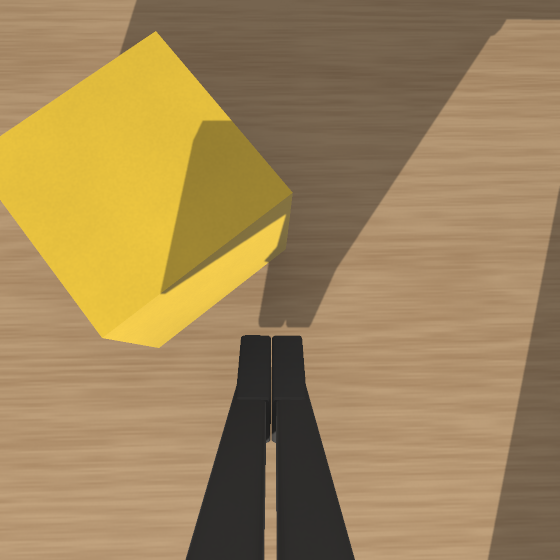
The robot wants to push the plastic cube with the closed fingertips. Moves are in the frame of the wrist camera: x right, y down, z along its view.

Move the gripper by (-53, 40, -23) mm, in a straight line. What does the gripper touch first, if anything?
Nothing

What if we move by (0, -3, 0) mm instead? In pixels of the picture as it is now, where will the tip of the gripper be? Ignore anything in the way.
(271, 347)
